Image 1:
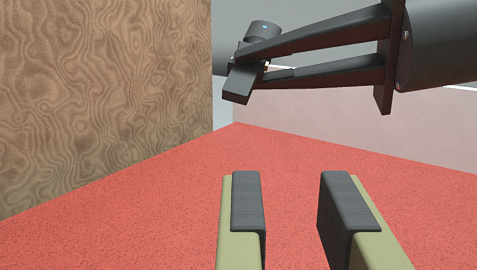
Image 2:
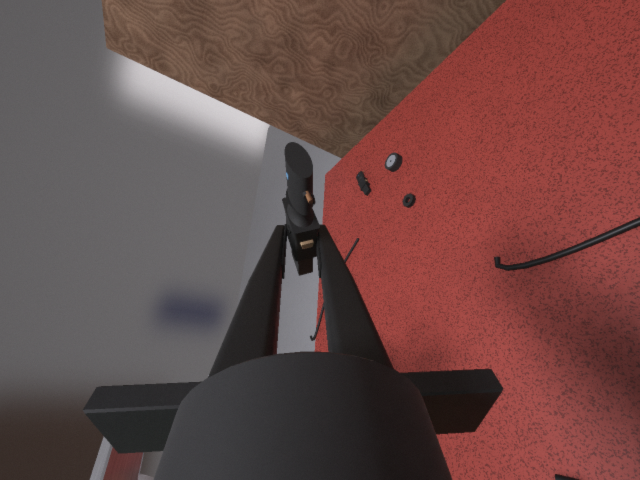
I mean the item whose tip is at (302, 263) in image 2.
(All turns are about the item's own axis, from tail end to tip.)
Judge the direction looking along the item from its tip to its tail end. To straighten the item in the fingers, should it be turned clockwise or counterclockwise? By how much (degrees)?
counterclockwise, 15.3°
